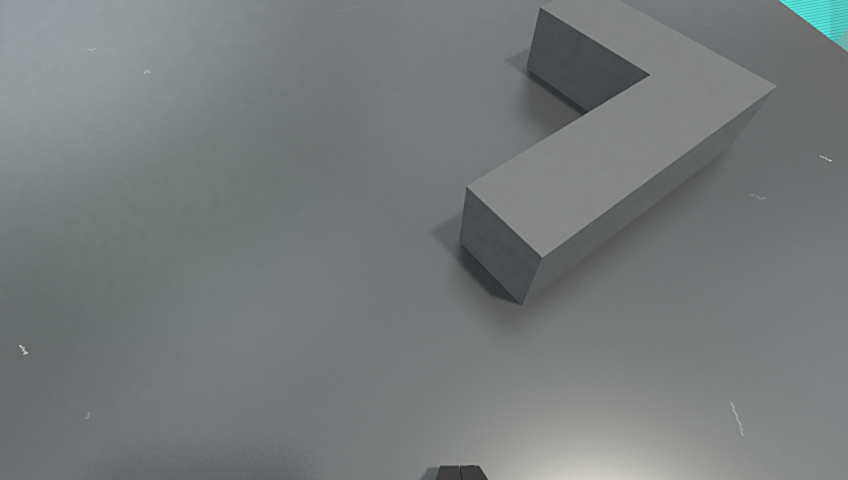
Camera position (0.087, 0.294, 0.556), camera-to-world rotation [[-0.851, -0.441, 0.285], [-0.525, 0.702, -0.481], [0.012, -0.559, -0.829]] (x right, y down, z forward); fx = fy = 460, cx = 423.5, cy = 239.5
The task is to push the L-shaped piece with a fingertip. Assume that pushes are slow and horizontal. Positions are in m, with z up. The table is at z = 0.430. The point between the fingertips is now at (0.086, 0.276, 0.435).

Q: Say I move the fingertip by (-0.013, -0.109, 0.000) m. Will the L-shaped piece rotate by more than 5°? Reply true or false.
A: false

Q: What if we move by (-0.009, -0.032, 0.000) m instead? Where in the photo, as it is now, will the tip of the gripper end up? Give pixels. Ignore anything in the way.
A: (548, 380)
